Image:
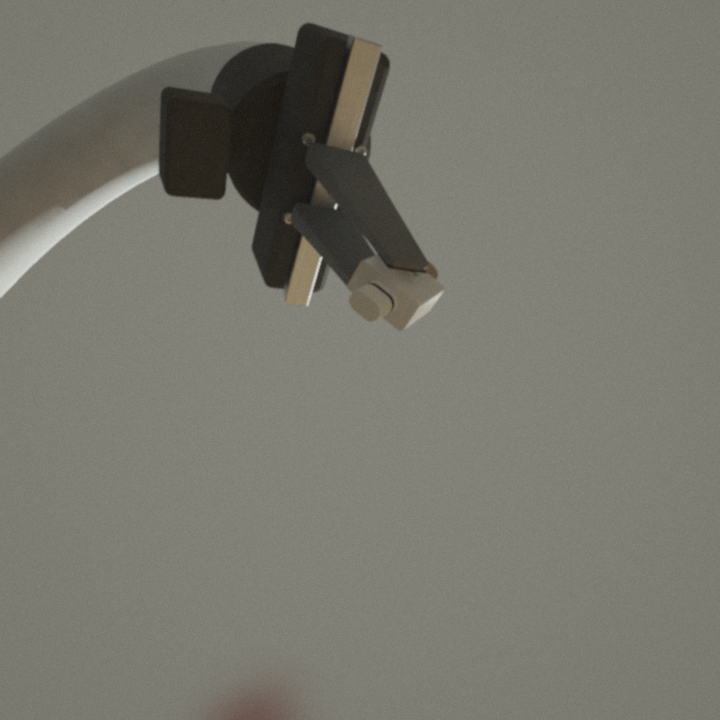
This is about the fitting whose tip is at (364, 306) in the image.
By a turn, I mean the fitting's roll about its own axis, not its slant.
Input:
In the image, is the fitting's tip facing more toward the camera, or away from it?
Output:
toward

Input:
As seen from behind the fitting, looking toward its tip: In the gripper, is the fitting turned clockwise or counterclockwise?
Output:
counterclockwise
